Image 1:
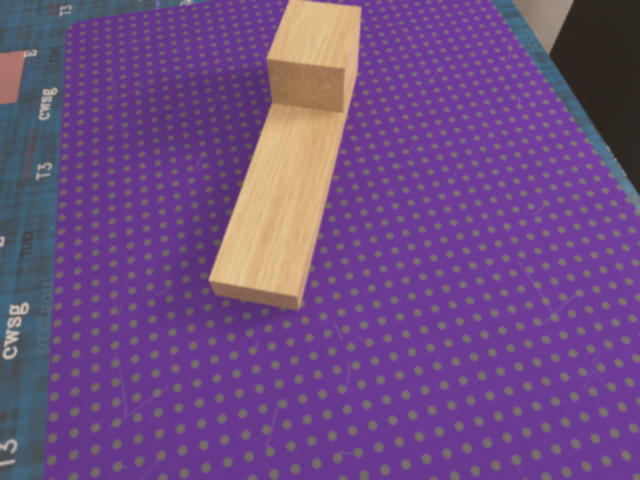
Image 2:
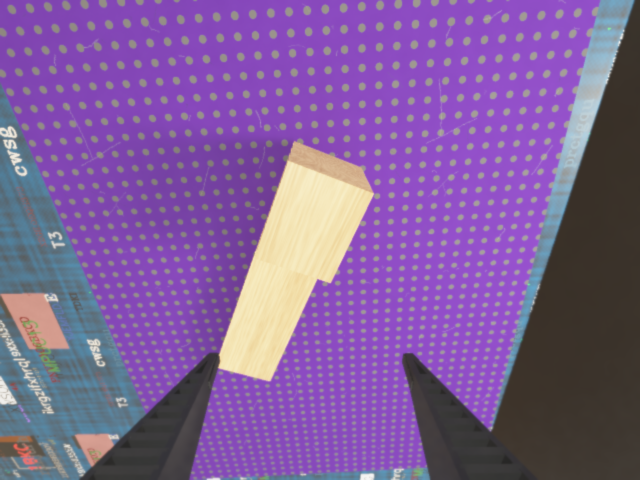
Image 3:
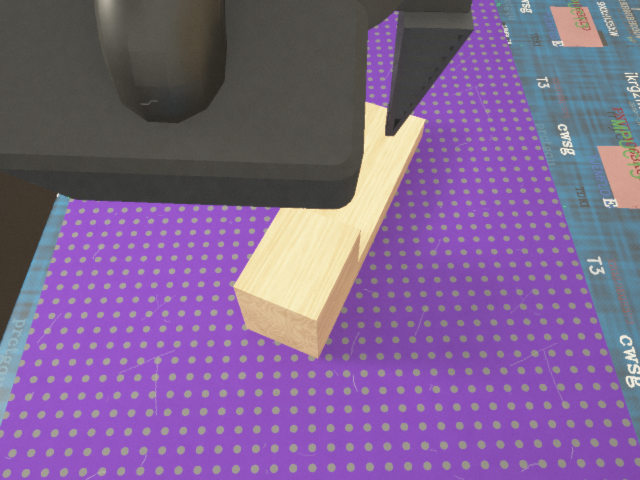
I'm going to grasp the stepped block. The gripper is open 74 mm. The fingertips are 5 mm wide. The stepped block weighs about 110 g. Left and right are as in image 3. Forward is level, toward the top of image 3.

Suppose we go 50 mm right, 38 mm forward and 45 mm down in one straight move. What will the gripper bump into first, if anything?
Nothing
